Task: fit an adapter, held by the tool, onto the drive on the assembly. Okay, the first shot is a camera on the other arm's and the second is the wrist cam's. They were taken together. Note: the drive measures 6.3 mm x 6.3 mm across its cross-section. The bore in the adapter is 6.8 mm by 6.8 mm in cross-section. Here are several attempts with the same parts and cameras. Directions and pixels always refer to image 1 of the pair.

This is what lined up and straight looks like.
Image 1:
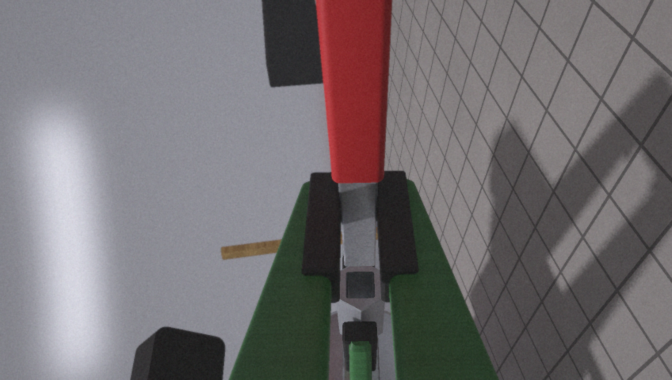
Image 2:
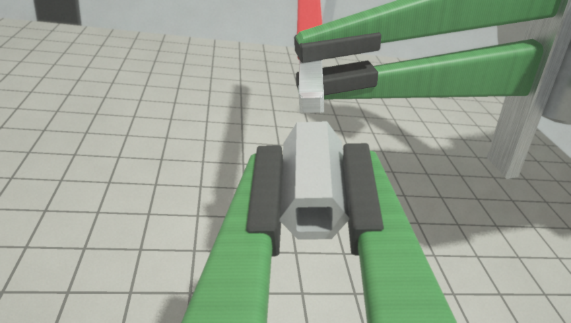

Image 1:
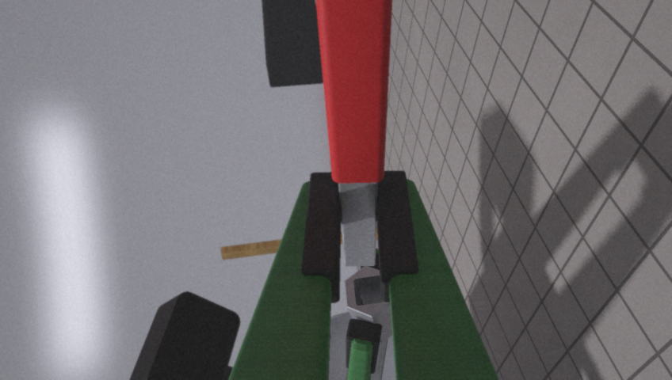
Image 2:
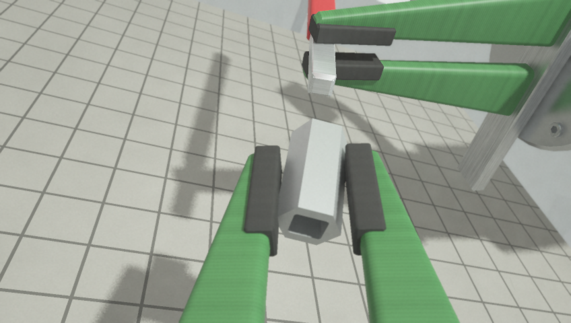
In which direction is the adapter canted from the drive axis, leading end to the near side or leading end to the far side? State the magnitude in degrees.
near side, 4.6°
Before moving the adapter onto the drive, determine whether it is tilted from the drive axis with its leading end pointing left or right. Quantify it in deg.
left, 7.6°

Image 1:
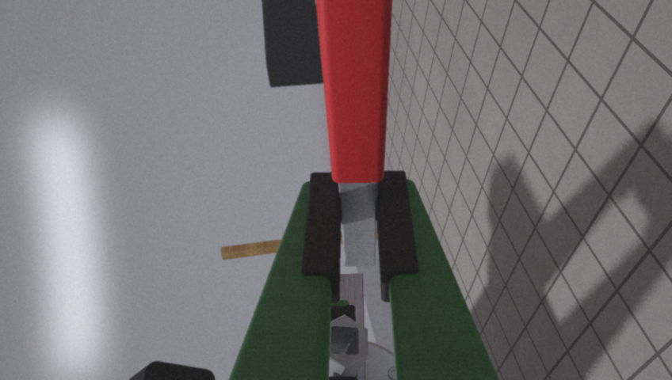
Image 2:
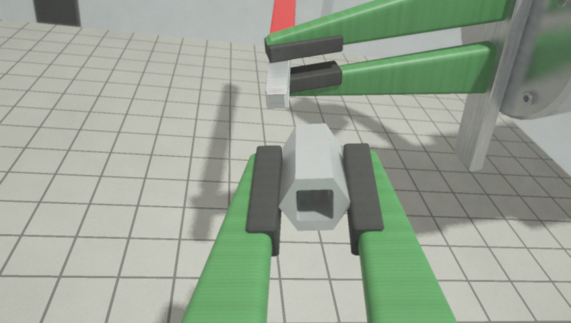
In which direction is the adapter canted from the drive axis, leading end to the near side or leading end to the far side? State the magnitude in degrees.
far side, 0.5°
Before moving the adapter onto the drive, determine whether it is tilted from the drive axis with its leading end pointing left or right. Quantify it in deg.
right, 11.5°

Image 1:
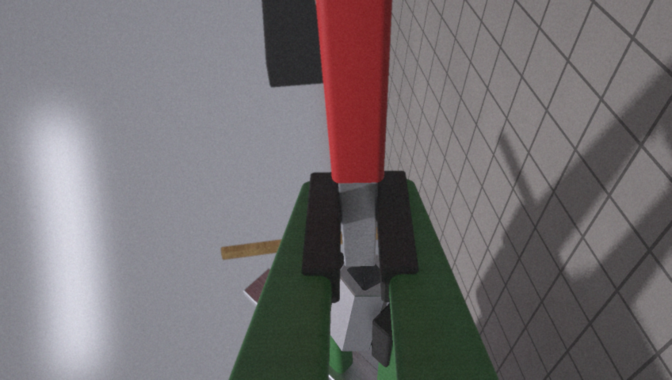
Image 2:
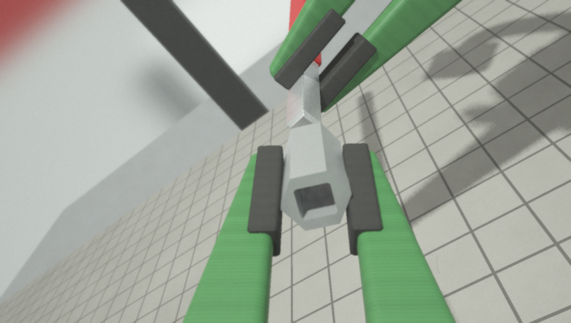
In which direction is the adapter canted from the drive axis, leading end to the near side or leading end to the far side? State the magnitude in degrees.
far side, 11.2°
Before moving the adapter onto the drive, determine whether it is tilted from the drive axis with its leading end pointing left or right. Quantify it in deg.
right, 8.5°
